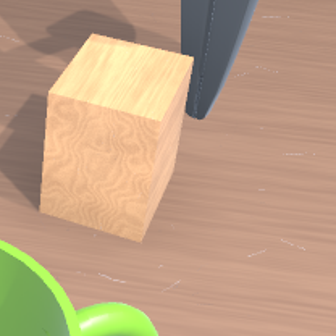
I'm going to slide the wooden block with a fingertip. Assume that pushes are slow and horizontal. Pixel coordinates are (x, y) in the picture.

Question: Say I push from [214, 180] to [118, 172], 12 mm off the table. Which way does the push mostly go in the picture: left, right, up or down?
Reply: left

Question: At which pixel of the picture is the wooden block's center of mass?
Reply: [116, 135]

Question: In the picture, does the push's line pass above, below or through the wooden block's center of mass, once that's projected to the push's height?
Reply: Through it

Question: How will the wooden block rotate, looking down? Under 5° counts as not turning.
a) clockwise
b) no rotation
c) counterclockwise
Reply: b
